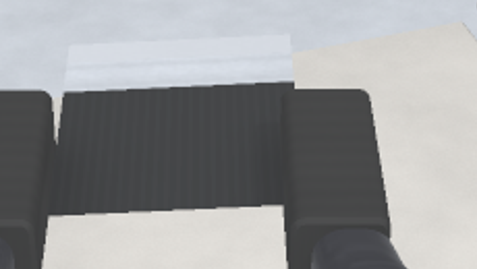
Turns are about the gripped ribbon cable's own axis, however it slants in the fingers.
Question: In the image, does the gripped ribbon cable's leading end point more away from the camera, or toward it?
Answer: away
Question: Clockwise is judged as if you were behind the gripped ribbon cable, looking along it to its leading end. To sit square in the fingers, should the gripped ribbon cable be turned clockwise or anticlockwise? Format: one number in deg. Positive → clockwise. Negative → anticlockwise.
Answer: 3
